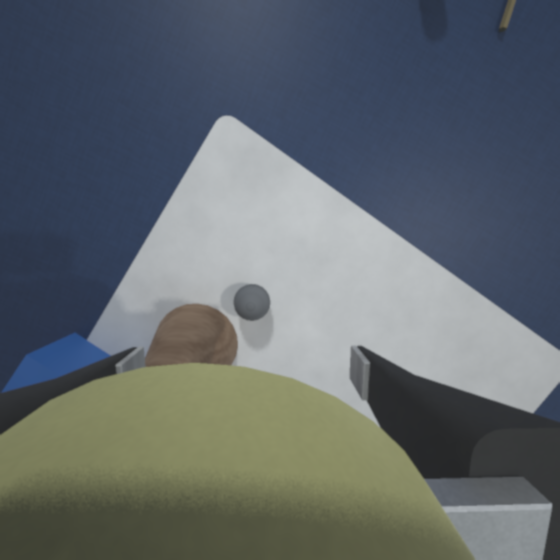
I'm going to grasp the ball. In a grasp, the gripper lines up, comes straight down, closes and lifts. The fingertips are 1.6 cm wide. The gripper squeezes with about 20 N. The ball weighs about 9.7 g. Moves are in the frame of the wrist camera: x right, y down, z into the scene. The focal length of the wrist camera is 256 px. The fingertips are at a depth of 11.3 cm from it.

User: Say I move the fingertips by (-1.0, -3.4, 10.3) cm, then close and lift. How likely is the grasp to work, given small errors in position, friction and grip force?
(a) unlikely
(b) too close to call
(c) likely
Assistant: b

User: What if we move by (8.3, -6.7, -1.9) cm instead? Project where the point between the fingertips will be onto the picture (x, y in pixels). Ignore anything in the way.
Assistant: (468, 196)

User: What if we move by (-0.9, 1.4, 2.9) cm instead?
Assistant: (238, 370)

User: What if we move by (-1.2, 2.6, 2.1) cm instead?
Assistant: (231, 399)

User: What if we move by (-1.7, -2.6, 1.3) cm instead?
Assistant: (216, 300)

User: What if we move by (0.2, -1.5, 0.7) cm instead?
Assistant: (255, 324)

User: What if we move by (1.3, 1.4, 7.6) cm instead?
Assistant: (279, 348)

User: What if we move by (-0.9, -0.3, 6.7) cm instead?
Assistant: (248, 327)

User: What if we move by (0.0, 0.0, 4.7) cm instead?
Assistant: (258, 339)
